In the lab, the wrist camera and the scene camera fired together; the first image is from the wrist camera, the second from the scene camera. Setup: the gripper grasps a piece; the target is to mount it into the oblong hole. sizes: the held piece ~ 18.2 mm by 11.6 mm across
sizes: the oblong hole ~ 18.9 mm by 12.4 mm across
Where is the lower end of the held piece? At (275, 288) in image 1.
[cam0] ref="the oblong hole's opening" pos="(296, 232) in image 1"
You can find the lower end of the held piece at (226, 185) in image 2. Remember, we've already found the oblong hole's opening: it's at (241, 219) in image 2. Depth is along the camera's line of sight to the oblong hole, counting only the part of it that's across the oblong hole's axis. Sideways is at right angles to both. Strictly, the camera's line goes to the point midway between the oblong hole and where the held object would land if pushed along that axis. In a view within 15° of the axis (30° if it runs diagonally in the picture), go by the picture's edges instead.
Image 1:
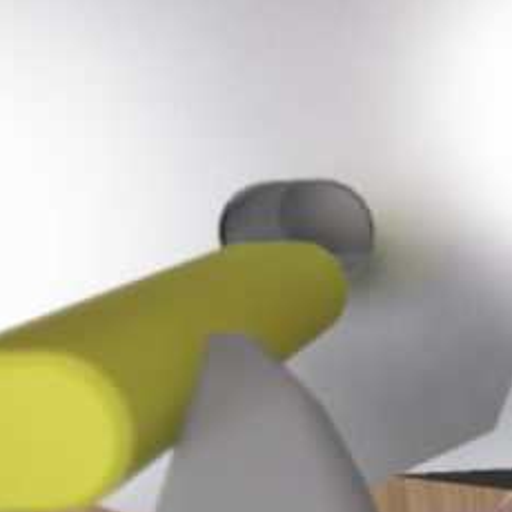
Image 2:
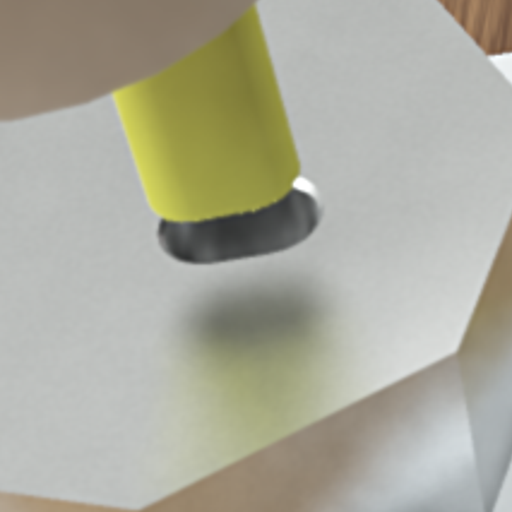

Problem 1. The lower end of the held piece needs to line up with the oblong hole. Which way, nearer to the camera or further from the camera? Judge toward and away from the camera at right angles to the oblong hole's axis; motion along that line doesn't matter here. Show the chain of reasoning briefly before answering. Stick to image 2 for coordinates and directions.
Image 2: leading end at (226, 185), oblong hole at (241, 219)
Image 1: leading end at (275, 288), oblong hole at (296, 232)
Let g be the gap along the axis, d the offset away from image 2's camera, and s the offset to the right in image 2
s ≈ -0.8 mm
In image 2 it looks 4.3 mm out along the axis: 0.74 g + 0.68 d = 4.3
In image 1 it looks 5.1 mm across the axis (down is positive): -0.97 d + 0.23 s = 5.1
Solving: g = 10.8 mm, d = -5.4 mm
Answer: Further
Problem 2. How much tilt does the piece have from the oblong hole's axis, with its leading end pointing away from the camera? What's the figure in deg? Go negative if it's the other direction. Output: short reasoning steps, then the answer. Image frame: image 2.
If it were straight, the piece would be seen about 48° from end-on
It's seen about 48° from end-on
Its rear end leans 48 - 48 = 0°
Answer: 0
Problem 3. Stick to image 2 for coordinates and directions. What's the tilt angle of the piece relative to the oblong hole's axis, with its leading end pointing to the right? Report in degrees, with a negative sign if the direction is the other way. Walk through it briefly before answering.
Leading end at (226, 185)
10 mm back along its center line: (207, 124)
If it were straight, that would be at (211, 123)
The difference has a component of 4.3 px to the left
At about 8.84 px/mm, that's 4.3 / 8.84 = 0.5 mm
Its rear end leans asin(0.5 / 10) = 3° that way, so its leading end points to the right
Answer: 3
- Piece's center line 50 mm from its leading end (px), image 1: (41, 414)
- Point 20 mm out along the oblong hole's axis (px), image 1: (246, 254)
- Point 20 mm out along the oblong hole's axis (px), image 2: (212, 97)
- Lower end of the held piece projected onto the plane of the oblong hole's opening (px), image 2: (241, 250)
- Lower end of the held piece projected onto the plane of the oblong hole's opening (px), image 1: (299, 274)
